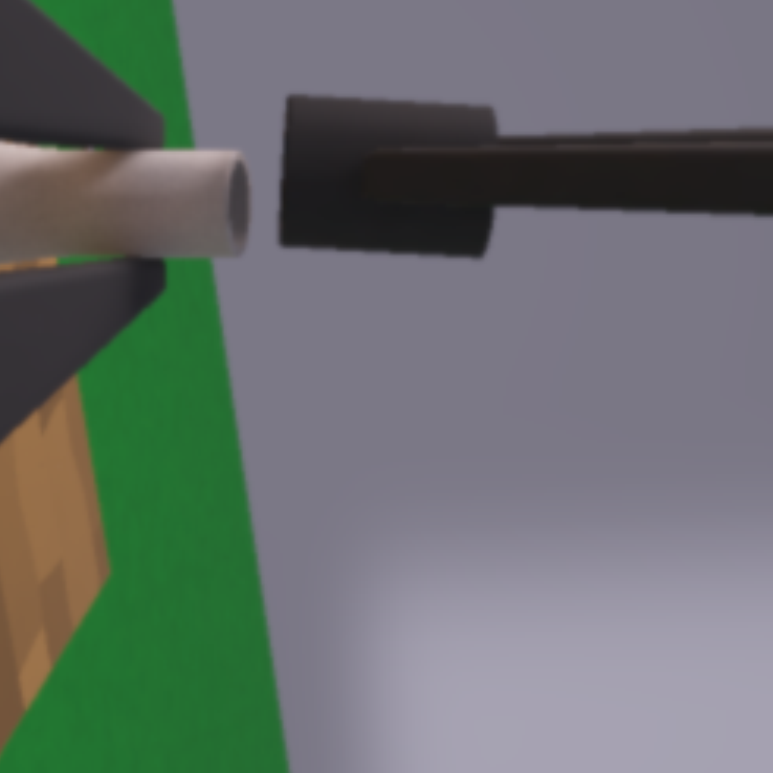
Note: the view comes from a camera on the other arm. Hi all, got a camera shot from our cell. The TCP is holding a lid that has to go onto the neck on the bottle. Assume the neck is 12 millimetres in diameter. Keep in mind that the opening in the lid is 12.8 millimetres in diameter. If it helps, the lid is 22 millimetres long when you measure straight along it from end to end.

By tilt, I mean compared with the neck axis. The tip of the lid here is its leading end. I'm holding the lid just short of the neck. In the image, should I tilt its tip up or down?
Down
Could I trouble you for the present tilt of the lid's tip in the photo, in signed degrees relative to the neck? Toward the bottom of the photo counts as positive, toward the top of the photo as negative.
-3°
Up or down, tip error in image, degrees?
Up 3°
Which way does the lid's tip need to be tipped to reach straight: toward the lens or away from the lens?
Away from the lens, by 13°.
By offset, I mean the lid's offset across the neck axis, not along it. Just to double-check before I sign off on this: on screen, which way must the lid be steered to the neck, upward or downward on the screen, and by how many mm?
Downward, 3.7 mm
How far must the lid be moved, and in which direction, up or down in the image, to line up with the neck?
3.7 mm down
